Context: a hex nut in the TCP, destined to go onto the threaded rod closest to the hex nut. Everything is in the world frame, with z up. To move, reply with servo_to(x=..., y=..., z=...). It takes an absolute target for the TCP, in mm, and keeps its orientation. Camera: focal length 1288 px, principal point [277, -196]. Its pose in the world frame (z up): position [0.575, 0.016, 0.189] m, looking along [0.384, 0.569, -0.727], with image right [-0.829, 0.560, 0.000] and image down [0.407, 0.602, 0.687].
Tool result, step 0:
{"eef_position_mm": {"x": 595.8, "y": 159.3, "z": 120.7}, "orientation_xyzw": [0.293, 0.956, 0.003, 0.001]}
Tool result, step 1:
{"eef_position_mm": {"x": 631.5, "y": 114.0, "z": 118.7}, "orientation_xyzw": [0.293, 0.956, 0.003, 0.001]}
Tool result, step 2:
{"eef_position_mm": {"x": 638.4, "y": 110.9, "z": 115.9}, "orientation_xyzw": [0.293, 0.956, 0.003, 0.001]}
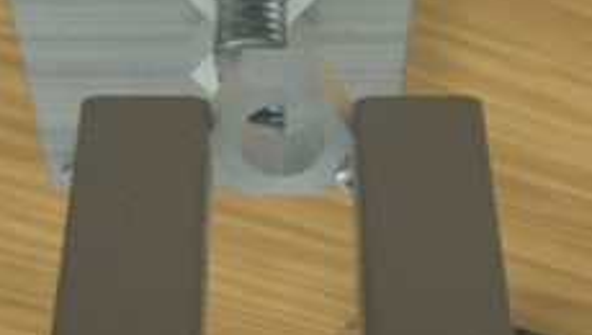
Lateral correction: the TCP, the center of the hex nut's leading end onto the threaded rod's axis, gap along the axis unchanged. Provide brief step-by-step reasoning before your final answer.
Now at {"x": 638.4, "y": 110.9, "z": 115.9}
Move by {"x": 1.7, "y": -3.3, "z": 0.0}
x: 638.4 + 1.7 = 640.1
y: 110.9 - 3.3 = 107.6
z: 115.9 + 0.0 = 115.9
Answer: servo_to(x=640.1, y=107.6, z=115.9)
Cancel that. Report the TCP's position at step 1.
{"x": 631.5, "y": 114.0, "z": 118.7}
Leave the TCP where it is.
servo_to(x=638.4, y=110.9, z=115.9)
